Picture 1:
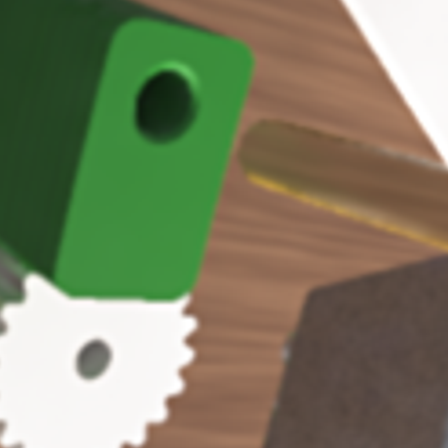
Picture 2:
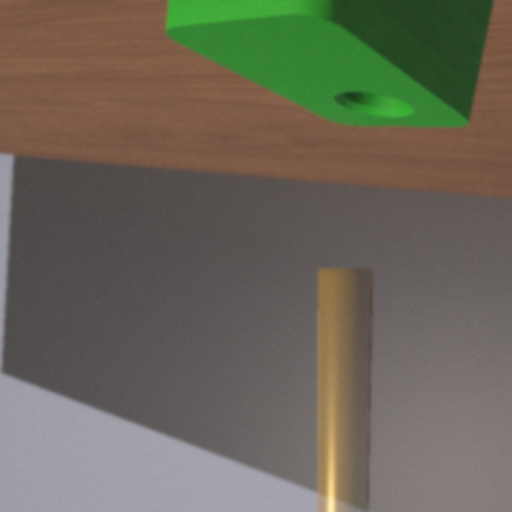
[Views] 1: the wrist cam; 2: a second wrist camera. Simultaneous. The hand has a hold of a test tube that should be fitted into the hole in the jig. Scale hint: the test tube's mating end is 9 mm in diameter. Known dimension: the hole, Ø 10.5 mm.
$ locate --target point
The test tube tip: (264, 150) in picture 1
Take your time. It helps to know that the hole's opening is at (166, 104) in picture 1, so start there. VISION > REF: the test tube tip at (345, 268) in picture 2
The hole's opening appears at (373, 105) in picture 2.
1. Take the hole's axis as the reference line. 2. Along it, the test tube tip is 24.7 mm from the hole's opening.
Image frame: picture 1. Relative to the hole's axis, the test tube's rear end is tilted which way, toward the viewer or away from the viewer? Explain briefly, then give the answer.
If it were straight, the test tube would be seen about 41° from end-on
It's seen about 33° from end-on
Its rear end leans 41 - 33 = 8° toward the viewer, so its tip points away from the viewer
Answer: toward
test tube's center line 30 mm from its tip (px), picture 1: (396, 191)
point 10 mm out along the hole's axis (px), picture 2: (361, 173)
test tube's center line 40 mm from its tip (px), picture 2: (343, 501)
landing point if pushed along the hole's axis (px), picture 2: (373, 105)
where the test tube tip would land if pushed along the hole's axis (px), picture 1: (167, 104)
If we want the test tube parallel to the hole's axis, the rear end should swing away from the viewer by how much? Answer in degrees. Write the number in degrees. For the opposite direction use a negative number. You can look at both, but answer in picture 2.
-1
